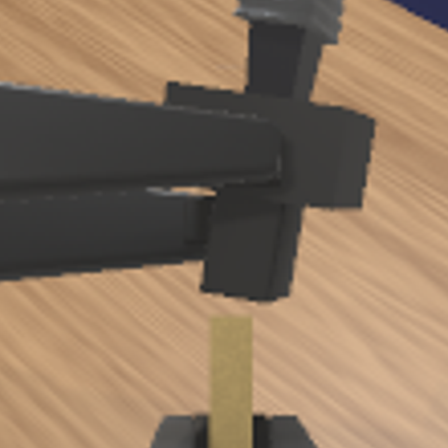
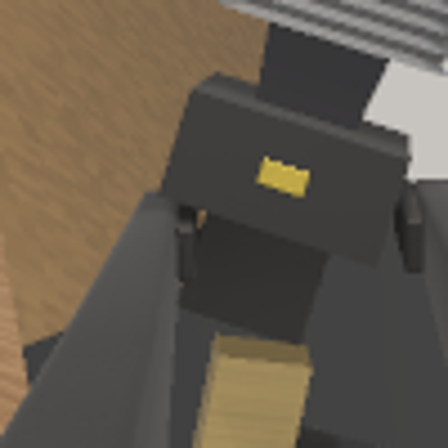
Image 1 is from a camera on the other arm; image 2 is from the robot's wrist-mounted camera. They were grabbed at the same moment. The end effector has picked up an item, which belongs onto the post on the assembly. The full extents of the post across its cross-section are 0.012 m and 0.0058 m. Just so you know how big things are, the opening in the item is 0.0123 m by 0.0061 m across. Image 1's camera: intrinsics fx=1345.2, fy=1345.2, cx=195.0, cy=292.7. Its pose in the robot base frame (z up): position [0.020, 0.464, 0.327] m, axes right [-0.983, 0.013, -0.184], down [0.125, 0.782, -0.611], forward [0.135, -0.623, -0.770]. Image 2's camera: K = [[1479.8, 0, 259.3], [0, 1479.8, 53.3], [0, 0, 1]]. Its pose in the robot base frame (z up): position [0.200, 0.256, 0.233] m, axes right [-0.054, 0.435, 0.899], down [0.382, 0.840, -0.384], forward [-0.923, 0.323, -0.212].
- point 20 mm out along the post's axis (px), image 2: x=293, y=206

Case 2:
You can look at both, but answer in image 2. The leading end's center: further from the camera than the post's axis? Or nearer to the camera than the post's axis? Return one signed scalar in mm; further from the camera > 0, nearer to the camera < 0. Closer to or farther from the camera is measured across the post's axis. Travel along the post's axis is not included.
1.7

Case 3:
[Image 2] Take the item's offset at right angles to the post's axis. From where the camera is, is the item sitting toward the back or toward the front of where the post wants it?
back
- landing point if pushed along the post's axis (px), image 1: x=246, y=315
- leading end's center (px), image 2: x=241, y=317
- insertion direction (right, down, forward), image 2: [-0.19, 0.94, 0.27]

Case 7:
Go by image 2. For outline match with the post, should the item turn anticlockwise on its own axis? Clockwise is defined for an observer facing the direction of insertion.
yes
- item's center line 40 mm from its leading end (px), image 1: x=291, y=12
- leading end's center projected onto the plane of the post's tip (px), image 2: x=237, y=338
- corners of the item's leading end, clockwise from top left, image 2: x=187, y=288, x=304, y=327, x=299, y=348, x=175, y=306

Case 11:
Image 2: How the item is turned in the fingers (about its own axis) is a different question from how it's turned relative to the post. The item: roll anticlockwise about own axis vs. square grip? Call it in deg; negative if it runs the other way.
-6.4

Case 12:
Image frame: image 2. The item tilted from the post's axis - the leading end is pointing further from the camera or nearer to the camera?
nearer

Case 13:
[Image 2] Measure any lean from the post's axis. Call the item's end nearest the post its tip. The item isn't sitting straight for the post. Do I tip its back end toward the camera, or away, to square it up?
Toward
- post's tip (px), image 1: x=230, y=315
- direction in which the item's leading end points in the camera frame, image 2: [-0.30, 0.95, 0.10]
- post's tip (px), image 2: x=263, y=350
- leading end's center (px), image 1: x=246, y=294

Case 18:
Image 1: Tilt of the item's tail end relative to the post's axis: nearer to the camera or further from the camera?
nearer

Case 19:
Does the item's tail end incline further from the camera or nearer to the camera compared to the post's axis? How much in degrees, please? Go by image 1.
nearer, 7.7 degrees
